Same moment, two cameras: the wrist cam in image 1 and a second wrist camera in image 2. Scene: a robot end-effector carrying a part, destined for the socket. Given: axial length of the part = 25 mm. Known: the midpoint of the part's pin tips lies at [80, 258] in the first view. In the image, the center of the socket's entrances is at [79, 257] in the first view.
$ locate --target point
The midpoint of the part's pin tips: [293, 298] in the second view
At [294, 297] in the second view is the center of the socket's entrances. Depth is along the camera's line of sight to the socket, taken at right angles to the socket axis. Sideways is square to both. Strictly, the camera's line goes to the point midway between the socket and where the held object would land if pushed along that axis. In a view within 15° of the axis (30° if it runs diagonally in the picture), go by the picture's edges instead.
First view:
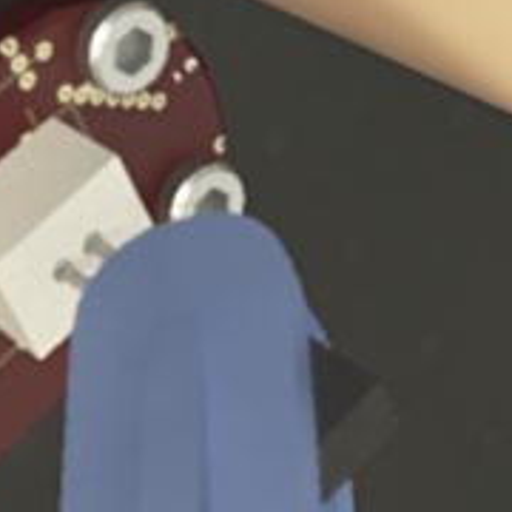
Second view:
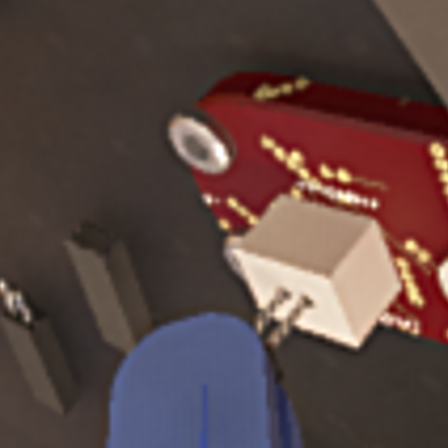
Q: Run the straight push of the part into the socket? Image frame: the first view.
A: Yes. It's lined up and straight, so slide it straight in.
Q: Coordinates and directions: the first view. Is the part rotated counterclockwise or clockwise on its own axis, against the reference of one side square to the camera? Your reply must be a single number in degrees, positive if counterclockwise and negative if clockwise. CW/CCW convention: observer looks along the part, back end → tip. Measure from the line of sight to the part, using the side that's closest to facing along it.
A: -21
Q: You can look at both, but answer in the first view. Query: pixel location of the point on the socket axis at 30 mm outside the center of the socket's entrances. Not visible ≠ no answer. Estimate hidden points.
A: [414, 483]
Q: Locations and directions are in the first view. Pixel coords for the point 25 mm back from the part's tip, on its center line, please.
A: [350, 440]
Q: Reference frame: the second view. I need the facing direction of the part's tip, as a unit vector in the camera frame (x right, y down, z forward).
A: [0.61, -0.57, 0.54]
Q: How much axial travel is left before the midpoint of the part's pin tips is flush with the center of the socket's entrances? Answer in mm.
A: 0 mm
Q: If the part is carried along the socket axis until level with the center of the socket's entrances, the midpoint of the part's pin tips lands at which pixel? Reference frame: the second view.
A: [294, 297]
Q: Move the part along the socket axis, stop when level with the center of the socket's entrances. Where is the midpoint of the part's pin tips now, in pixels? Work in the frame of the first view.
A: [79, 257]
